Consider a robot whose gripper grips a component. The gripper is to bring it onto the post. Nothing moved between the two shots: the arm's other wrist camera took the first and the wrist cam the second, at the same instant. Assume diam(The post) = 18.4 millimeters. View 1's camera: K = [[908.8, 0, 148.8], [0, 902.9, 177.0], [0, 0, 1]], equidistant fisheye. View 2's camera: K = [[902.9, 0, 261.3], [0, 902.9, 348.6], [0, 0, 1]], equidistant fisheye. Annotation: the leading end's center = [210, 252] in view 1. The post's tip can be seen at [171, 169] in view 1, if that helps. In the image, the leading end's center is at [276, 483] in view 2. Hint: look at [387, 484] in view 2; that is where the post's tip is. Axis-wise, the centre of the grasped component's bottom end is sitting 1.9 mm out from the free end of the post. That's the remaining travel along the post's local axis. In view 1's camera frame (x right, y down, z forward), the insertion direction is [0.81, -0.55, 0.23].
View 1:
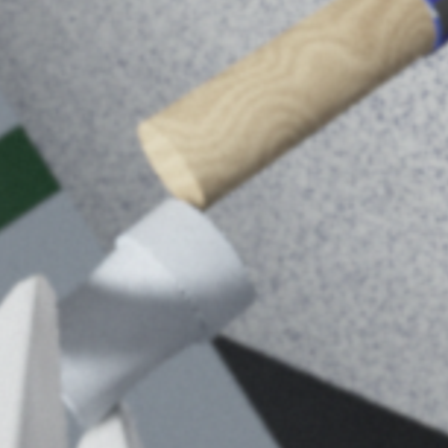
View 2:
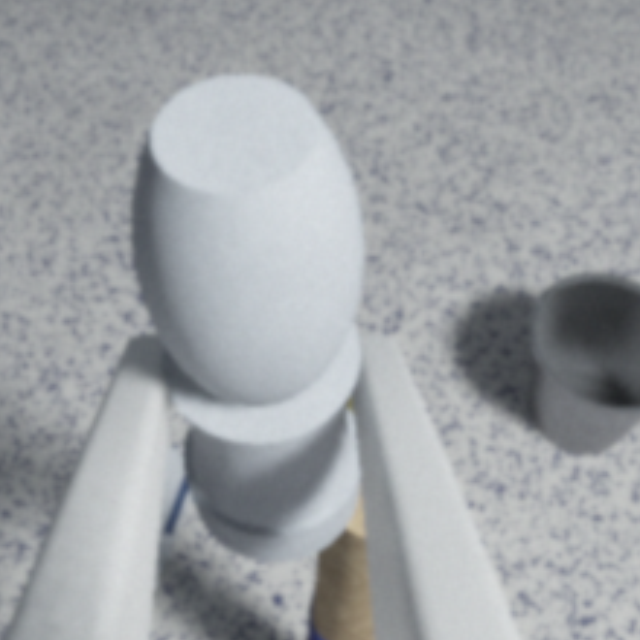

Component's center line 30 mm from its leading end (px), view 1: [75, 361]
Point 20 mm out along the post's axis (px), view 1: [74, 234]
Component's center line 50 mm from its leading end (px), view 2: [251, 273]
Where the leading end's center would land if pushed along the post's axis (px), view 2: [276, 490]
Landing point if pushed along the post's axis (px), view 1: [218, 246]

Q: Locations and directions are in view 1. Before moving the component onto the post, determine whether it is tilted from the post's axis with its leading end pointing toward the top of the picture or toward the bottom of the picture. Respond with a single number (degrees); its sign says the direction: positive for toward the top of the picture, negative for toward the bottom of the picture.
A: 3

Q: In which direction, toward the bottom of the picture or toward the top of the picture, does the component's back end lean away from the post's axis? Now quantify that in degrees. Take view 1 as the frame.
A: Down, 3°

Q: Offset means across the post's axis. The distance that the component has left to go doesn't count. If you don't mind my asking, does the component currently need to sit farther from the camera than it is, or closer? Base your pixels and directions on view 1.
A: closer

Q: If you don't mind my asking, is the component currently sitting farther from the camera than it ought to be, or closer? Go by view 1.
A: farther

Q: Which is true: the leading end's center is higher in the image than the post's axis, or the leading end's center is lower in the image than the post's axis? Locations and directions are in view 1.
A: Lower

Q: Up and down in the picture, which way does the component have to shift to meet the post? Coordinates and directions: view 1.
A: Up

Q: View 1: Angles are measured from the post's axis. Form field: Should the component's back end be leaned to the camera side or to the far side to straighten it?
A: The back end should be leaned 4° to the far side.

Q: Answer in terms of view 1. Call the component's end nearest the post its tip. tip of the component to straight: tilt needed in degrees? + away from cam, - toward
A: -4°

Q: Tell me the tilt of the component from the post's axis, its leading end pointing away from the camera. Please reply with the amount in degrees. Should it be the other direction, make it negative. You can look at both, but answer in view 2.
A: 5

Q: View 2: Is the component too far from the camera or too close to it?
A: Too close to the camera, by 2.7 mm.

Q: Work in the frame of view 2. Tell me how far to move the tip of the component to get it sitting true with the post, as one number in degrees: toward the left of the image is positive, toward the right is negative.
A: 2°

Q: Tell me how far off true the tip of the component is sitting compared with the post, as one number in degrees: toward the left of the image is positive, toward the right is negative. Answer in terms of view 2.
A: -2°
